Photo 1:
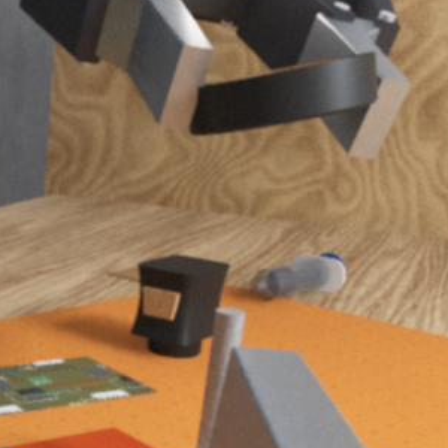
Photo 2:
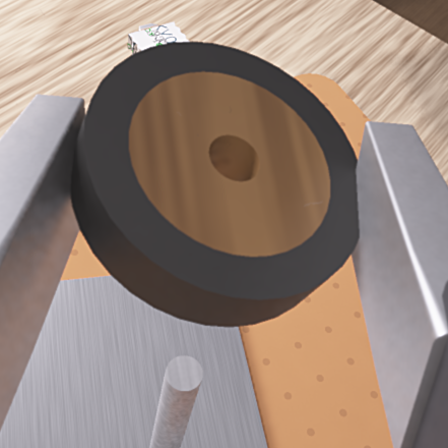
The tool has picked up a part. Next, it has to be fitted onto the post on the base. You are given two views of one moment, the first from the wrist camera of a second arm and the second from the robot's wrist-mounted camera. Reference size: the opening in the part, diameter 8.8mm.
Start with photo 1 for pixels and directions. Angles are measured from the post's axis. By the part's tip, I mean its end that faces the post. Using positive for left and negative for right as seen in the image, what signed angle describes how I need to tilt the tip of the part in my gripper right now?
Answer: 13.9°

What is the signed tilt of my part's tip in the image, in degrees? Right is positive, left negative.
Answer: 13.9°

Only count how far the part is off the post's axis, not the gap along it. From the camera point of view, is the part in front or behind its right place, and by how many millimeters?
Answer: In front, 6.8 mm

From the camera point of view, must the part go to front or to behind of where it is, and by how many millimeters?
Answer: To behind, 6.8 mm

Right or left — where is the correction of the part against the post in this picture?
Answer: Left
